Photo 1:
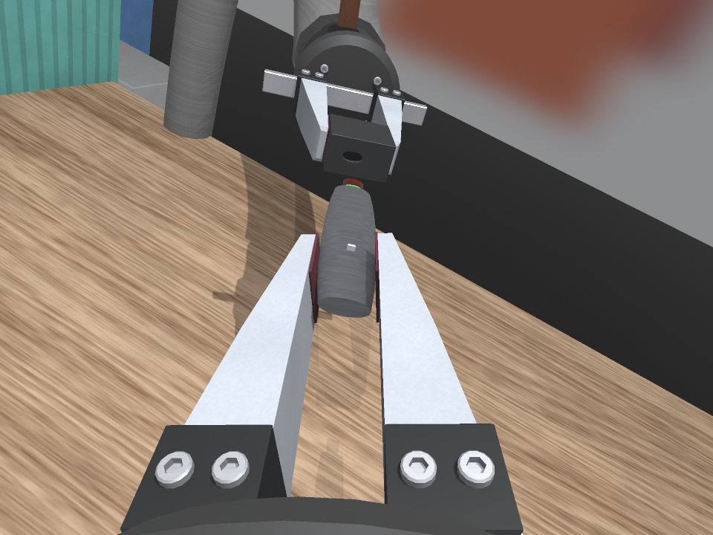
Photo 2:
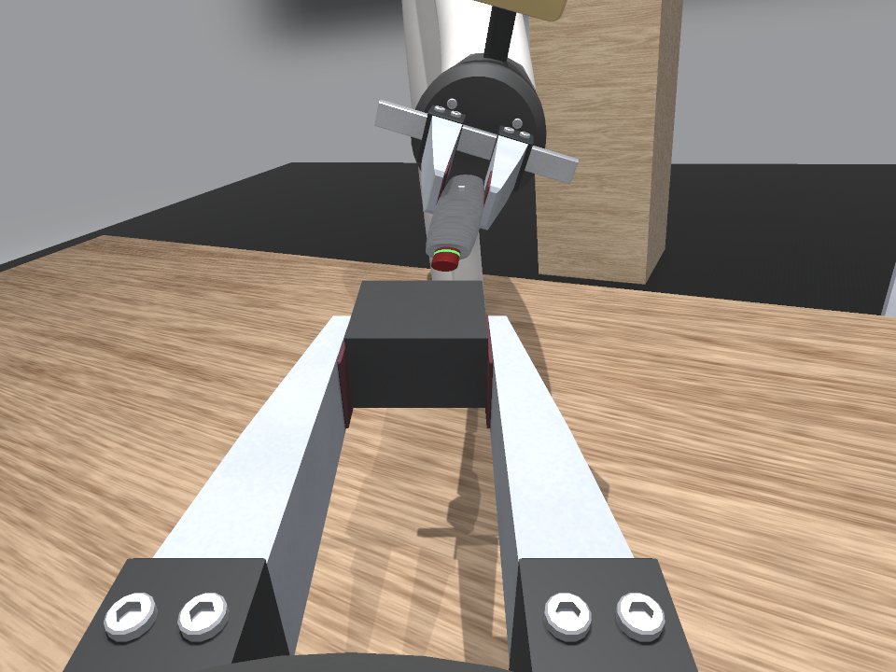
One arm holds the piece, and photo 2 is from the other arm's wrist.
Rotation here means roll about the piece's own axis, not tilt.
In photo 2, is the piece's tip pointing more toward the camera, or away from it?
toward
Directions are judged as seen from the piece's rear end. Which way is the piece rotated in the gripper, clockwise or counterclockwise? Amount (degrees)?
15 degrees clockwise
